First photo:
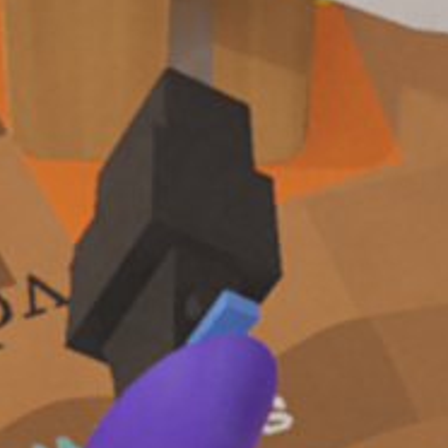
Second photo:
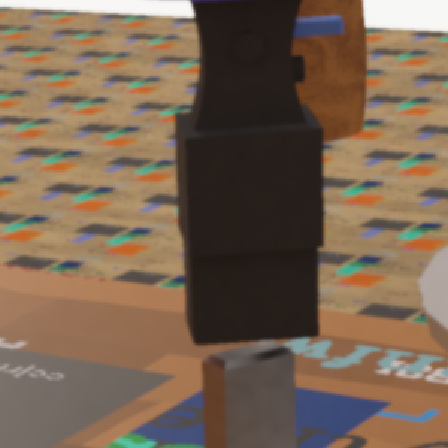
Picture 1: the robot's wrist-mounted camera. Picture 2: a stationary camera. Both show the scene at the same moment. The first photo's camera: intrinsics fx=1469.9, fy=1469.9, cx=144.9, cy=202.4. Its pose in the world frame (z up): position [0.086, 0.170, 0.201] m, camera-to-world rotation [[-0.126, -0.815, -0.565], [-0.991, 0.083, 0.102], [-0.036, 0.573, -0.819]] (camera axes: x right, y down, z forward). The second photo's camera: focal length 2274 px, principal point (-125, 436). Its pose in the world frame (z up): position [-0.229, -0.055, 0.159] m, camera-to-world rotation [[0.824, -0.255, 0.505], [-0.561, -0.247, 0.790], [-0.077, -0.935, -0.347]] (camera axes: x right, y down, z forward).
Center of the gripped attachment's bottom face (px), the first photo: (172, 142)
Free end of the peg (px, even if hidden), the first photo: (188, 146)
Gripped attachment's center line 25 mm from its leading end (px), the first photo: (171, 271)
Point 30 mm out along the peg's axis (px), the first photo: (184, 300)
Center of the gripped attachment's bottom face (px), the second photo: (251, 329)
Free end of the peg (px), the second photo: (248, 350)
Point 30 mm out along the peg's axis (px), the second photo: (243, 151)
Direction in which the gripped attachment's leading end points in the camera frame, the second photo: [0.08, 0.93, 0.37]
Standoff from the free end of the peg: 2.3 mm
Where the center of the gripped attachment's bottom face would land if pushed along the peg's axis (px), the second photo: (251, 344)
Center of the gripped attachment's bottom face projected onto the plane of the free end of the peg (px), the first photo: (172, 131)
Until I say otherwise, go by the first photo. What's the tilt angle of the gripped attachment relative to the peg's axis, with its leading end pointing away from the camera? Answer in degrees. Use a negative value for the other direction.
-1
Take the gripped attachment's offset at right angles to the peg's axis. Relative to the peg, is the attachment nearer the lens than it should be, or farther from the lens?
Nearer
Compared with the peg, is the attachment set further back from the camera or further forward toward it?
Further forward
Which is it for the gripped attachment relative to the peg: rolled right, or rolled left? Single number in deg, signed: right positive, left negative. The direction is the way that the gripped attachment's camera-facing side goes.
28
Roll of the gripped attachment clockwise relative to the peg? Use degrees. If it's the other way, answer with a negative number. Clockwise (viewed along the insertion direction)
28
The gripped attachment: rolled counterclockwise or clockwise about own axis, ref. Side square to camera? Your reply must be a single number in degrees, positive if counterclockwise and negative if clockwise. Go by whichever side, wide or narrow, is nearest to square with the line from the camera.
-28
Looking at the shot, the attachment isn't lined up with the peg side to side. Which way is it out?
Left
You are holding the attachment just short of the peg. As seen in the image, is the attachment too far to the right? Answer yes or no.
No
